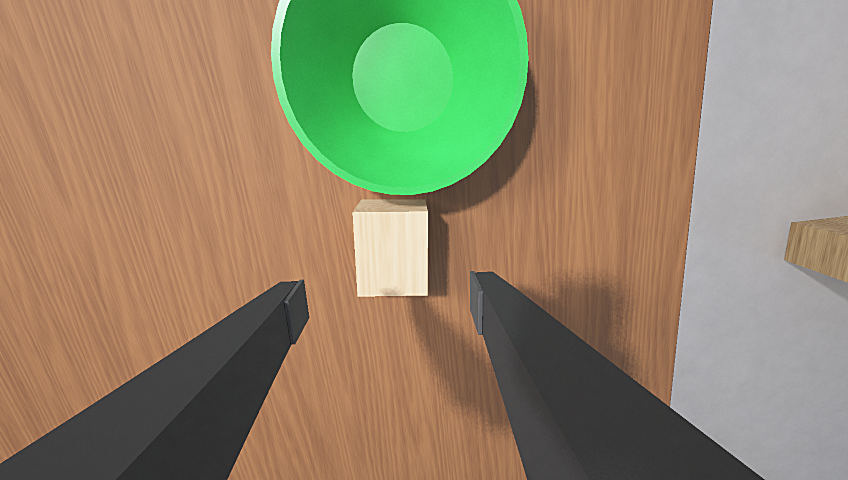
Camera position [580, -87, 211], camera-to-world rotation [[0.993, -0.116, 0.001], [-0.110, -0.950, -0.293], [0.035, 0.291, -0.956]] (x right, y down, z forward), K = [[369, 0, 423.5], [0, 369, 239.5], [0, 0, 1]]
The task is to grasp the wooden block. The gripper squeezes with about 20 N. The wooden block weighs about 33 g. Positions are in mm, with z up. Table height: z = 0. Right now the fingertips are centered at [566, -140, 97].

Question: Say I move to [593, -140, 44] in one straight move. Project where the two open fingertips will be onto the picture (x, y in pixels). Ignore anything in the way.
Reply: [392, 242] and [507, 237]

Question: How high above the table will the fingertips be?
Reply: 44 mm

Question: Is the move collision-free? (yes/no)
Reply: yes
